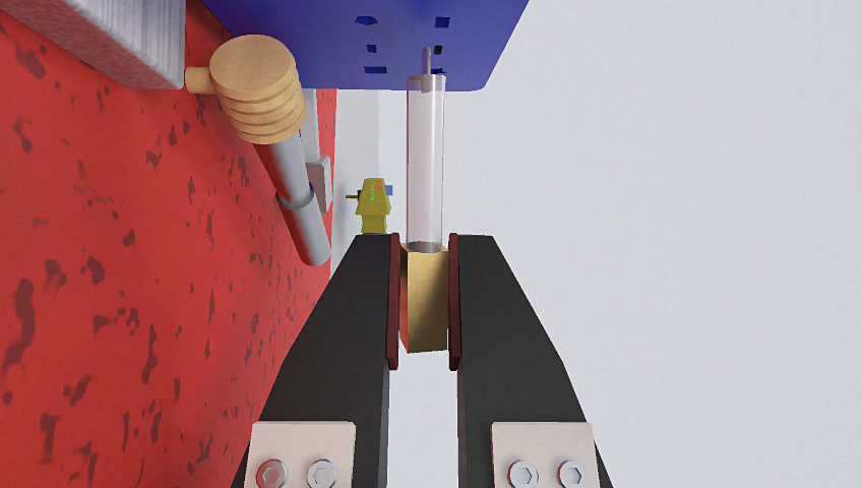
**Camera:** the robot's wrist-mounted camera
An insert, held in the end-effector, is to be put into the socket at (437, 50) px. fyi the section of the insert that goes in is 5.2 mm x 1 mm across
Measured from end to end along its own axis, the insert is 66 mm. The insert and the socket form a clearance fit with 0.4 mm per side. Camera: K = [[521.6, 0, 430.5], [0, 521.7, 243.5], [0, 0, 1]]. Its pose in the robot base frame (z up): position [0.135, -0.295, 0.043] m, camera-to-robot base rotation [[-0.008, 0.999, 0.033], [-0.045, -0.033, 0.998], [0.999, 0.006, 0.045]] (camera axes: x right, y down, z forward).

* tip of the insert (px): [426, 48]
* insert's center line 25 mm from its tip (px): [424, 168]
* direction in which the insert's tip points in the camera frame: [0.01, -0.98, -0.21]
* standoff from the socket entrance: 3.0 mm
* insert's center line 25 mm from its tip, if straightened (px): [425, 167]
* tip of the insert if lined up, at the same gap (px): [437, 63]
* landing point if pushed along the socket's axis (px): [426, 33]

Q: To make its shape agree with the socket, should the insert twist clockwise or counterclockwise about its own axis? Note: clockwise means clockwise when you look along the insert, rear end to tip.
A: counterclockwise

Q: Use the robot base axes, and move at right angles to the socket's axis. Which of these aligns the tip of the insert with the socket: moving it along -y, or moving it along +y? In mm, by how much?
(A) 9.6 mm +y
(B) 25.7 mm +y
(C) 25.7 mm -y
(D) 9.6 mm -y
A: A

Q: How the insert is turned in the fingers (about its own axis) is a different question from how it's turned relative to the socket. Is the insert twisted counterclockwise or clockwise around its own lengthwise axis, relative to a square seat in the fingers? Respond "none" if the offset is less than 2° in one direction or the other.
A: clockwise

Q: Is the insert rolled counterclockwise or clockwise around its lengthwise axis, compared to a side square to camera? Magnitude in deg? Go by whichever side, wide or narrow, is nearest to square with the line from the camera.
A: clockwise, 13°

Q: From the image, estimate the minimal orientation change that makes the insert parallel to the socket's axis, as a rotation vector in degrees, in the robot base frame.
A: [0, 0, -11]

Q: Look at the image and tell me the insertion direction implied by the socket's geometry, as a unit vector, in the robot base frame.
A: [-1.00, 0.02, 0.00]

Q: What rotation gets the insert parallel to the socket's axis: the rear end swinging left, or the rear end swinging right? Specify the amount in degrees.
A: 0°

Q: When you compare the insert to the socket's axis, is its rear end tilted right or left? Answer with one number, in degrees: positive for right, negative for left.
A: 0

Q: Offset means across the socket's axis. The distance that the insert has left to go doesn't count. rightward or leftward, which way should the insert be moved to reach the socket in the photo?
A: rightward

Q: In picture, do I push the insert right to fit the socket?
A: Yes

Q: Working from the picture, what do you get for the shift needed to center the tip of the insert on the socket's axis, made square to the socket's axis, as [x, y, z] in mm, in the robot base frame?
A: [0.2, 9.6, 3.0]

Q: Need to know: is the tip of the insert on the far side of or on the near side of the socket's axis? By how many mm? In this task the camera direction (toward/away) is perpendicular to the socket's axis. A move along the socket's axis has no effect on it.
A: near side, 9.7 mm

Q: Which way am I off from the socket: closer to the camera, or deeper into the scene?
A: Closer to the camera.

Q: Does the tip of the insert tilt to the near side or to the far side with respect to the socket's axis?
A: near side
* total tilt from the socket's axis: 11°
